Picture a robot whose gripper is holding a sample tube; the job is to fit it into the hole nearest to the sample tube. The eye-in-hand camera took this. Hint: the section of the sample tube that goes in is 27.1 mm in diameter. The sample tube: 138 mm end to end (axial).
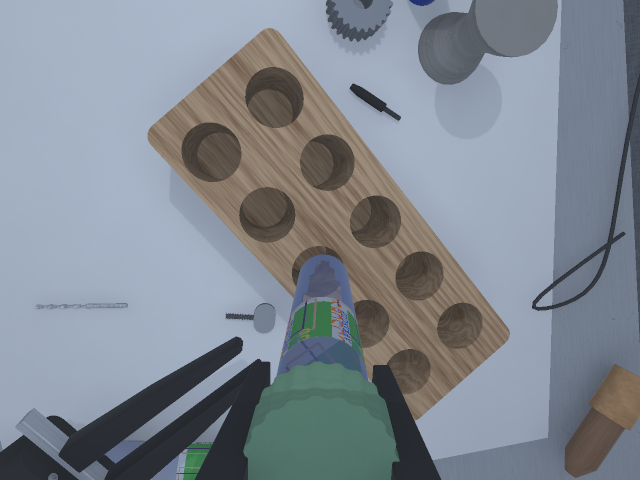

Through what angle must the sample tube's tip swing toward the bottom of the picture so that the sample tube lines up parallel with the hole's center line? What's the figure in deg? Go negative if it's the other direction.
+1.5
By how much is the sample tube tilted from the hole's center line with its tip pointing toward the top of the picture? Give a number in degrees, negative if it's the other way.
+1.5
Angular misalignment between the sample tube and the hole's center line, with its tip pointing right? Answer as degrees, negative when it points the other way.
+9.9
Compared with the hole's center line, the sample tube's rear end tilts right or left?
Left
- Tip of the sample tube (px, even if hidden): [323, 278]
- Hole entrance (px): [318, 272]
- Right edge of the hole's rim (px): [344, 271]
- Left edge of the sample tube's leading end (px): [301, 277]
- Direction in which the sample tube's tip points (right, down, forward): [0.01, -0.20, 0.98]
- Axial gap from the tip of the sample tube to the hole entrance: 10.7 mm
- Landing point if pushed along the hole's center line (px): [320, 273]
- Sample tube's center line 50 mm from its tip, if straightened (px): [343, 308]
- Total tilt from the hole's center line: 10.1°
